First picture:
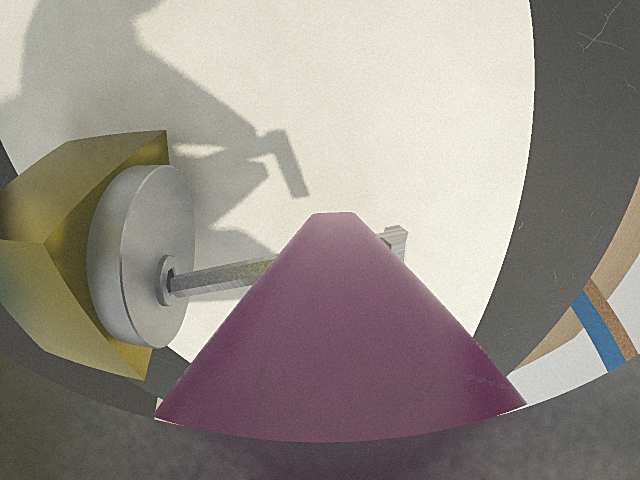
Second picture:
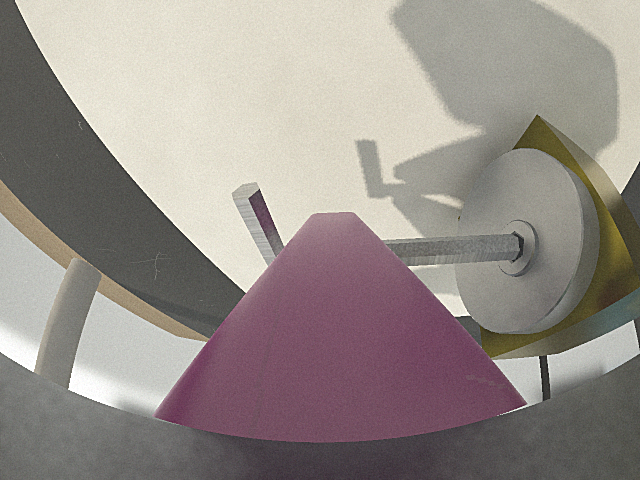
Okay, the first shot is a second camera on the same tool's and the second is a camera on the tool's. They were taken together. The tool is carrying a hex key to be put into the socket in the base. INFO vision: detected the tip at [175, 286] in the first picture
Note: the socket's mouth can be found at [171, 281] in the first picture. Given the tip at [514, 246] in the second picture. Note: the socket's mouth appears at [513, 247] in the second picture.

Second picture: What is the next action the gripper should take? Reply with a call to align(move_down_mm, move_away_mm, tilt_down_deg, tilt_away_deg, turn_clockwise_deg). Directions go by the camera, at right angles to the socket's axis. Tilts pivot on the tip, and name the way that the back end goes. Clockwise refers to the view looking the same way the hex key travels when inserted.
align(0.2, 1.5, -15, -15, 8)
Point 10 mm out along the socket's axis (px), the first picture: [204, 283]
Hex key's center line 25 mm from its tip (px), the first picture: [255, 271]
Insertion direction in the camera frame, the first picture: [-0.98, -0.06, -0.19]
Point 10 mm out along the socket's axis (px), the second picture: [485, 239]
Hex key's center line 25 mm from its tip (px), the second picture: [419, 251]
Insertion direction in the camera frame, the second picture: [0.98, 0.17, 0.10]
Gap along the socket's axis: 1.1 mm
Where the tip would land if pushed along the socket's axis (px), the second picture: [517, 247]
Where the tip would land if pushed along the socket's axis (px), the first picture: [171, 286]

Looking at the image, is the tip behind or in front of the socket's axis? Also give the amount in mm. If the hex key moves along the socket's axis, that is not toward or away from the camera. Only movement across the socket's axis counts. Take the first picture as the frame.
Behind, 0.4 mm

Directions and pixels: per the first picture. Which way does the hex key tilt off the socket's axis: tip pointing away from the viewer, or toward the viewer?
Away

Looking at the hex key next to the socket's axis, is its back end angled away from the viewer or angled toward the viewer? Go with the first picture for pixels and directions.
Toward
